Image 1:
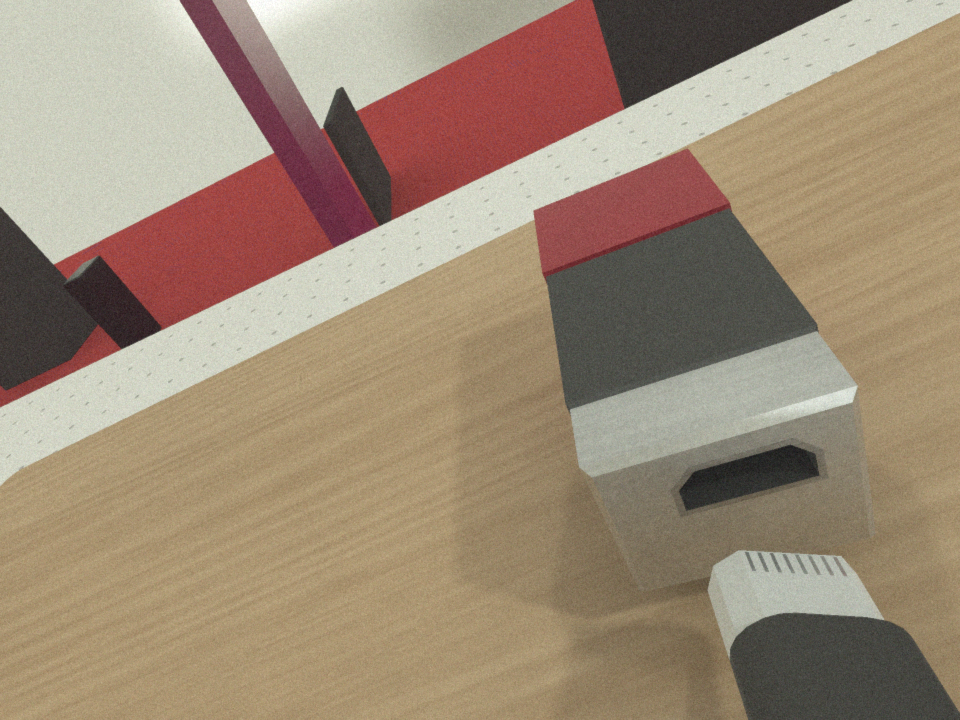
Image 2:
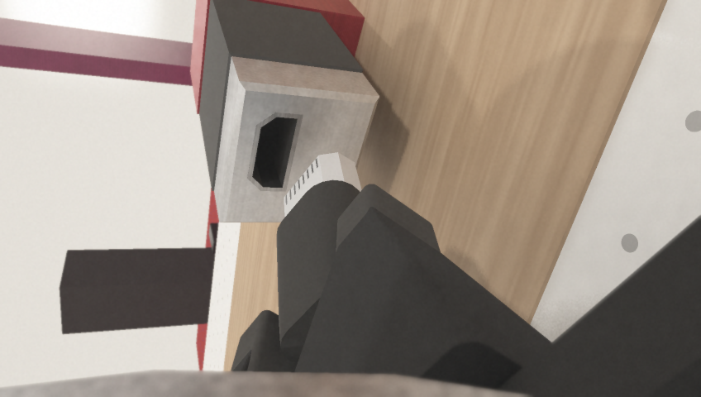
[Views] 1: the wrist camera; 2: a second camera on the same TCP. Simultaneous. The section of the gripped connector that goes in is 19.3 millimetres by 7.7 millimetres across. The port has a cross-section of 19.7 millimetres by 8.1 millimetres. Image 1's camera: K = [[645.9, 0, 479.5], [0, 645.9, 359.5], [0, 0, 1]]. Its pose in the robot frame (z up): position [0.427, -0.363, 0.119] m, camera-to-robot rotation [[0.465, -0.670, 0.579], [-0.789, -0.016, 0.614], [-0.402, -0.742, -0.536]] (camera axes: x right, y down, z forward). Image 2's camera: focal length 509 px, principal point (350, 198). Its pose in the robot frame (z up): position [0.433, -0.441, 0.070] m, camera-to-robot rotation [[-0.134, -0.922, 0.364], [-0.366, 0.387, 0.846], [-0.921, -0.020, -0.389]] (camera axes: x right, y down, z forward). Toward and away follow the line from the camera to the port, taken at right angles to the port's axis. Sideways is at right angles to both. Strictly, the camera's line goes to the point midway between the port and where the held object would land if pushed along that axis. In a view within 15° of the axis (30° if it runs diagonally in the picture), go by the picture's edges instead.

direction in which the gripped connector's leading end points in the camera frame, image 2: [-0.13, -0.59, 0.80]
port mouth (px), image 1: (746, 476)

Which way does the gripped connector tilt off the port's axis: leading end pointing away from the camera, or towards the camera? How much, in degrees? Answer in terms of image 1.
10° away

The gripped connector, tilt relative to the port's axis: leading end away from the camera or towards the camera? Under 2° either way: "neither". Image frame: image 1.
away
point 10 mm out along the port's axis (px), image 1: (770, 530)
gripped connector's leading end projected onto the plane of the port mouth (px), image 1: (754, 507)
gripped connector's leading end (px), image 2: (314, 184)

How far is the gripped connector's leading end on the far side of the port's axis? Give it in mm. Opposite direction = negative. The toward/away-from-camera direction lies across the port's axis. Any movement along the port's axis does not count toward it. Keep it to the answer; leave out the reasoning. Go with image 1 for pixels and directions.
7.3

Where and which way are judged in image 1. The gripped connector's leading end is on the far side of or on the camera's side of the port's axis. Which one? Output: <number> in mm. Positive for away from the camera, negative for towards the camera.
7.3
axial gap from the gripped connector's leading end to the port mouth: 11.7 mm
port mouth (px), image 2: (273, 153)

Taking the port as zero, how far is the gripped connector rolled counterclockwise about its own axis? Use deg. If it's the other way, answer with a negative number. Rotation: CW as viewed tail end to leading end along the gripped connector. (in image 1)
-24
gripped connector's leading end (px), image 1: (782, 572)
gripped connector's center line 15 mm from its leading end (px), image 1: (826, 667)
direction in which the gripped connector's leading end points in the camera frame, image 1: [0.07, -0.45, 0.89]
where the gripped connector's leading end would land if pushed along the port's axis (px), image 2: (302, 155)
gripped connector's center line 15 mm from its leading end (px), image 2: (320, 225)

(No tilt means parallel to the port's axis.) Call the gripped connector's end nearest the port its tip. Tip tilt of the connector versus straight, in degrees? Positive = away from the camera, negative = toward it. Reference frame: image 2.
+5°

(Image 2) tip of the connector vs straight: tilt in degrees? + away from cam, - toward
+5°

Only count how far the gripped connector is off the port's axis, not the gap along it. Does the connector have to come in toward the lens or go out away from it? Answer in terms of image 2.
in

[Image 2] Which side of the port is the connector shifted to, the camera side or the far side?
The far side, 3.6 mm.

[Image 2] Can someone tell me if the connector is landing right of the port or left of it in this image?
It's landing right of it.

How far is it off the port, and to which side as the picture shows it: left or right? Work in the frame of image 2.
6.5 mm to the right
